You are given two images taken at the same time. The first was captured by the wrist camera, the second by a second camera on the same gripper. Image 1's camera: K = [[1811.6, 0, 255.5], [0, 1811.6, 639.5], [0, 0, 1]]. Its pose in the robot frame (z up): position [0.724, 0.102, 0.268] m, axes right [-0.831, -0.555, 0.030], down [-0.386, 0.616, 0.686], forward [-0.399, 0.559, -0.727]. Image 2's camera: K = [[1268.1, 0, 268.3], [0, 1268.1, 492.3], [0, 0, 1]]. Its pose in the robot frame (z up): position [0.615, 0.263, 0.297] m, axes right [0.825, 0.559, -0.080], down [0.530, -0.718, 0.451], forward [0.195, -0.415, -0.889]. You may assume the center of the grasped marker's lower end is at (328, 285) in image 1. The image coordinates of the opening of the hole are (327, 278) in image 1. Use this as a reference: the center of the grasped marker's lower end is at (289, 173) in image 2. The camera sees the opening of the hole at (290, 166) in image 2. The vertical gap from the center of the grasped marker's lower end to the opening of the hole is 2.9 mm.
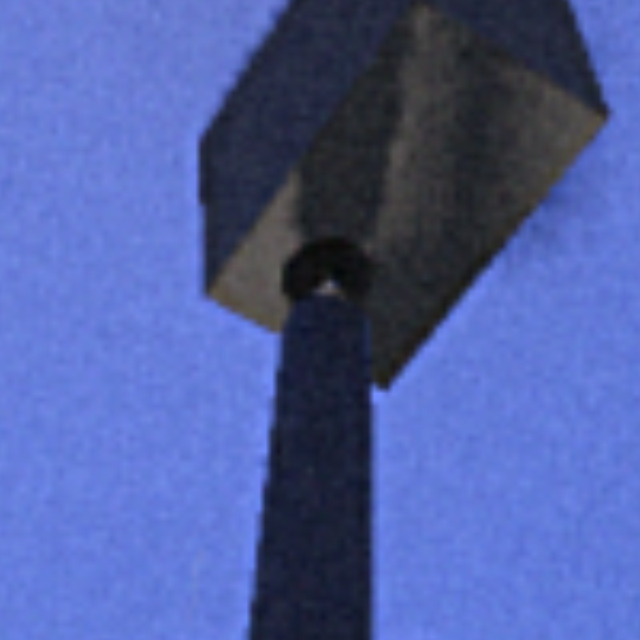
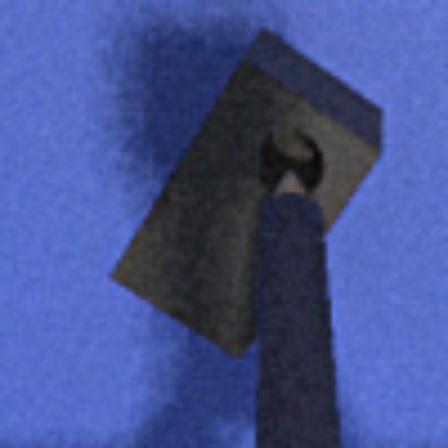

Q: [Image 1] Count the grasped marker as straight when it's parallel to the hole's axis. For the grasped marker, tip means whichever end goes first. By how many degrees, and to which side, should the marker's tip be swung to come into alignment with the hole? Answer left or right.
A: 3 degrees, left

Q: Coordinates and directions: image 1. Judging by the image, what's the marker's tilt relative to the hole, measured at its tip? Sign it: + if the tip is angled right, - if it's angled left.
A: 3°

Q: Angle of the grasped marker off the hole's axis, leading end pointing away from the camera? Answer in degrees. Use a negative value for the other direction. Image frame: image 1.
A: 13

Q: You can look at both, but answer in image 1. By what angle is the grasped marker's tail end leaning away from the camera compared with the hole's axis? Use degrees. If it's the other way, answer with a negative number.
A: -13
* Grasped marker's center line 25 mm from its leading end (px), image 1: (325, 352)
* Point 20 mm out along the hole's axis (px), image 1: (336, 359)
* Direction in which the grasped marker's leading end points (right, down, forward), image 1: [0.05, -0.51, 0.86]
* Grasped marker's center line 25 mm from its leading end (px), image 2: (291, 235)
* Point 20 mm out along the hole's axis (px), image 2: (283, 190)
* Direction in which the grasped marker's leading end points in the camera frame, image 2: [0.00, -0.63, 0.77]
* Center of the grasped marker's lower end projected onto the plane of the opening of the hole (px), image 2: (290, 170)
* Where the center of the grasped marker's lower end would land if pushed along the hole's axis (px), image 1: (327, 274)

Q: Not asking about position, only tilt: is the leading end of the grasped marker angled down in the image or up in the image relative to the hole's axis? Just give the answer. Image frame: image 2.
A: Up

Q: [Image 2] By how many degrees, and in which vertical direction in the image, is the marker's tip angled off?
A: 13° up
